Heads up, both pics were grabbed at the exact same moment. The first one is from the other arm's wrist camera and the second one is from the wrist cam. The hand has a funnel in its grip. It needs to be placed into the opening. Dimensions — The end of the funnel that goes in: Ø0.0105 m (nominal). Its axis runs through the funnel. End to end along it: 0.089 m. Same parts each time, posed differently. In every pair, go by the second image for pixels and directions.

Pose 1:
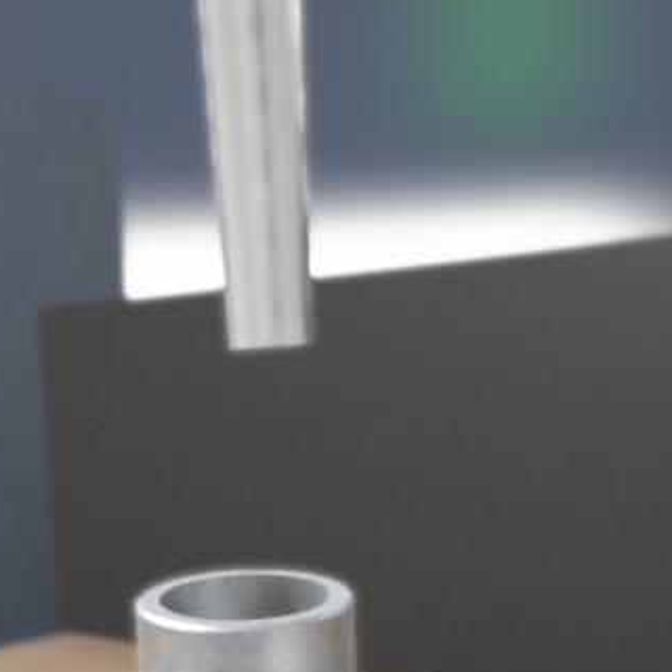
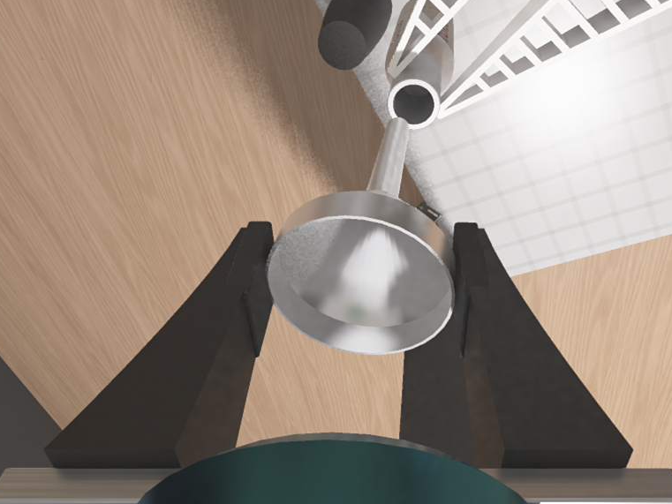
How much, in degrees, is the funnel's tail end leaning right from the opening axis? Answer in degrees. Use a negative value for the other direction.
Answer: -1
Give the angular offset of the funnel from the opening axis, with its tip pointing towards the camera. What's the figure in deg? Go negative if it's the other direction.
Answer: 6
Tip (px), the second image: (398, 127)
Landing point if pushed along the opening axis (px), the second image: (402, 104)

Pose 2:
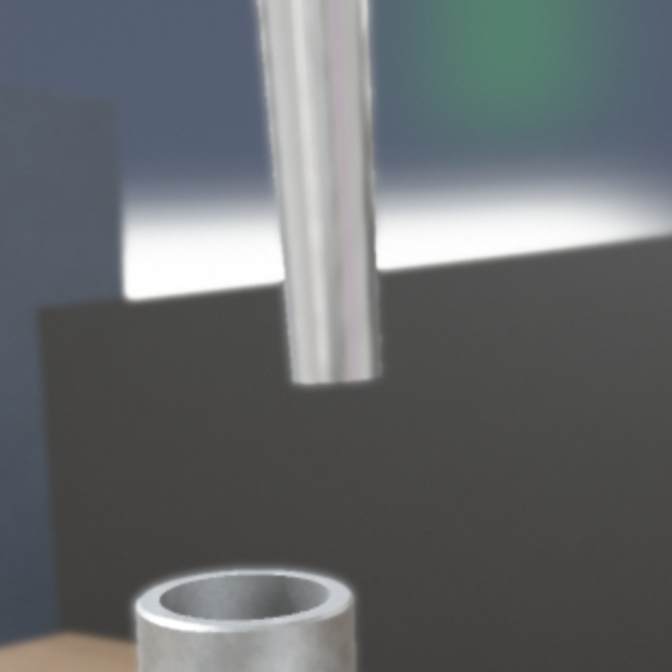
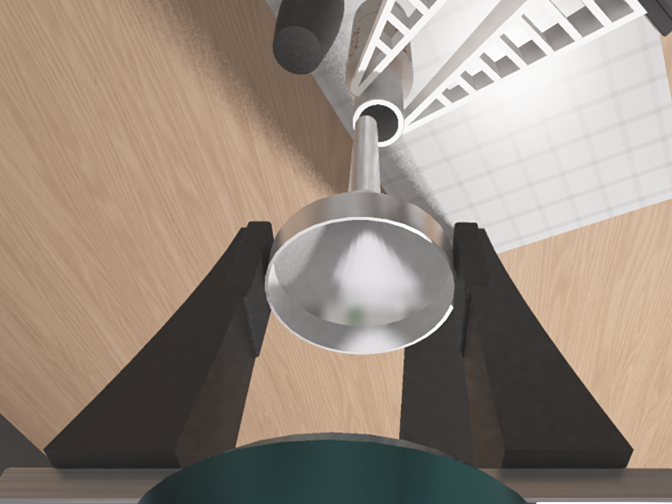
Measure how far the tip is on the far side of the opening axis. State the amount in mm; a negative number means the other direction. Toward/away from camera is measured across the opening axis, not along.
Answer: -9.3
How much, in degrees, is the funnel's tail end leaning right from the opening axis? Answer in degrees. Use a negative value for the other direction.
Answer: 1
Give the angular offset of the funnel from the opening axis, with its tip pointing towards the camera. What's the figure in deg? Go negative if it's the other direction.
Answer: 3
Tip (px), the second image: (366, 125)
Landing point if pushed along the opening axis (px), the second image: (367, 102)
